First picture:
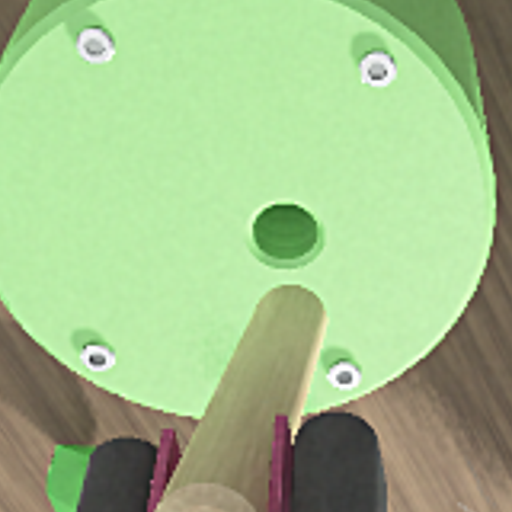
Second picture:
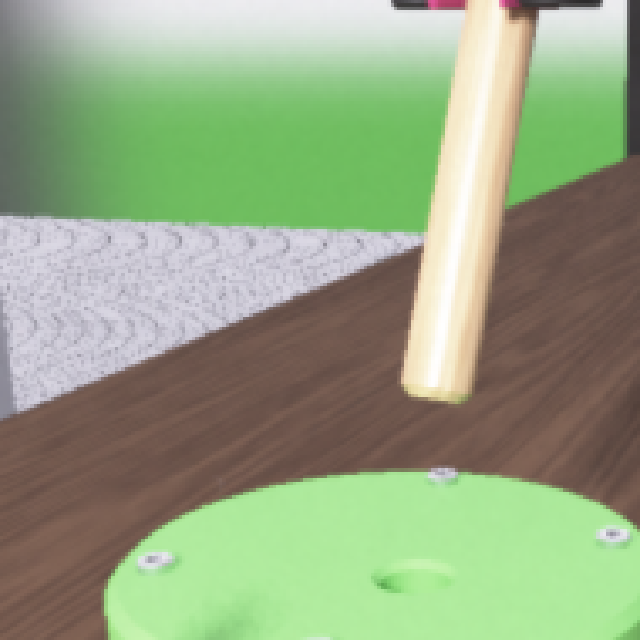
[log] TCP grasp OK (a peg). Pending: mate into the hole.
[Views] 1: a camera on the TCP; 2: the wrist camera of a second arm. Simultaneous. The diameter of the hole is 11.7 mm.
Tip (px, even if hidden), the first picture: [291, 317]
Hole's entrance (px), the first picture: [284, 235]
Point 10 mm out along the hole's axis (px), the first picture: [282, 266]
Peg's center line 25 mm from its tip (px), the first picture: [273, 364]
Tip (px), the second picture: [435, 399]
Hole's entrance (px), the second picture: [415, 576]
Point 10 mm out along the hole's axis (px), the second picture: [413, 518]
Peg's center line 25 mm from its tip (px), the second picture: [462, 242]
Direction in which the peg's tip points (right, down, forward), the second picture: [-0.17, 0.99, 0.00]
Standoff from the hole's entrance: 0.0296 m
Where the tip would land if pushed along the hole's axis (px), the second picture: [439, 573]
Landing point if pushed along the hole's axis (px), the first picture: [298, 219]
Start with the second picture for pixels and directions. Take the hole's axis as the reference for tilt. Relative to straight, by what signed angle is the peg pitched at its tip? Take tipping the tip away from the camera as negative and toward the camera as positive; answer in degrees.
+16°
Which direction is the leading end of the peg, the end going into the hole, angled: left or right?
left
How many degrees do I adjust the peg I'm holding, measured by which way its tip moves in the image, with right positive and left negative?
12°
